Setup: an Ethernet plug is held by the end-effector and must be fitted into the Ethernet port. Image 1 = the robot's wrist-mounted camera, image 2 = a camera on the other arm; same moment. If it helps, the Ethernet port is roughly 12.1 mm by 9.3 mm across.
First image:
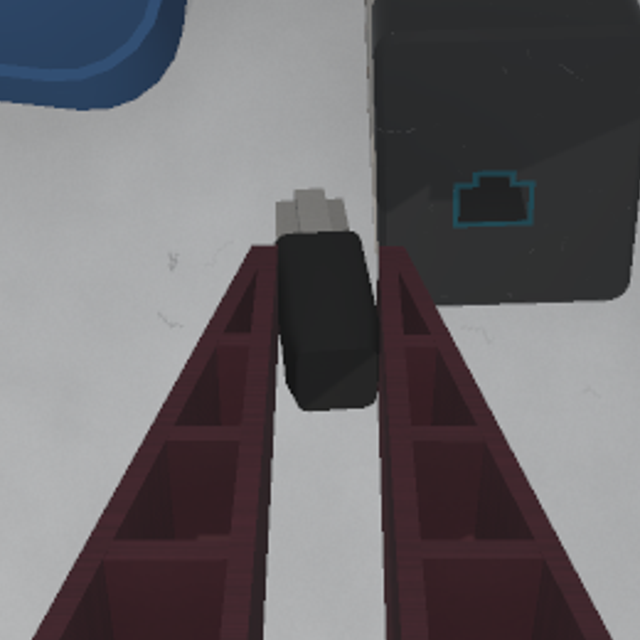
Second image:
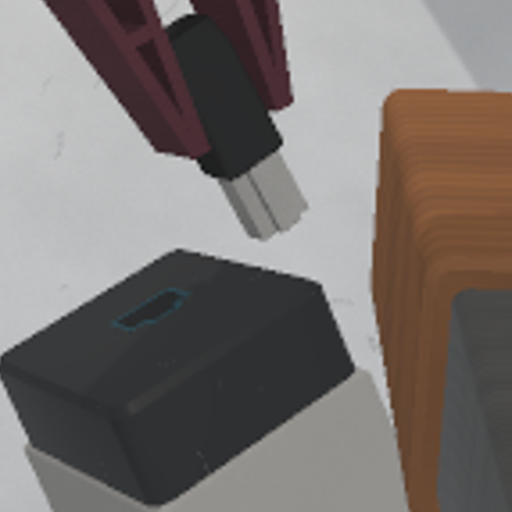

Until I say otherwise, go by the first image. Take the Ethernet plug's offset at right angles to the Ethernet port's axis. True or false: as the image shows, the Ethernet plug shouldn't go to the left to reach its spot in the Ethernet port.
True
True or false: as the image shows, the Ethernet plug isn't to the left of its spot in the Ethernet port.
False
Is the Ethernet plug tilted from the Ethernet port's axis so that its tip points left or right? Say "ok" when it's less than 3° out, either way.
left
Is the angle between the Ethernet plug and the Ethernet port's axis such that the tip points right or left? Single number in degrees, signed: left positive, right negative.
6
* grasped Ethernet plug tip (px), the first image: [309, 215]
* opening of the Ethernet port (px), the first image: [493, 204]
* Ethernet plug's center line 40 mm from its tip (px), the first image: [333, 360]
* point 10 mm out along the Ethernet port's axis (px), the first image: [499, 236]
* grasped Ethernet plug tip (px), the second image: [279, 222]
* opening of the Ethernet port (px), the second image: [150, 309]
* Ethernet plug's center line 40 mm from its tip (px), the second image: [185, 50]
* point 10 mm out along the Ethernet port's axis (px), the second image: [129, 262]
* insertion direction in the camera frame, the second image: [0.36, 0.91, 0.21]
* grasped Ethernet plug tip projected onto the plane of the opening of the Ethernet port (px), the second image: [280, 226]
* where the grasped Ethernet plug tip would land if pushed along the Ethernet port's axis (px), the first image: [309, 213]
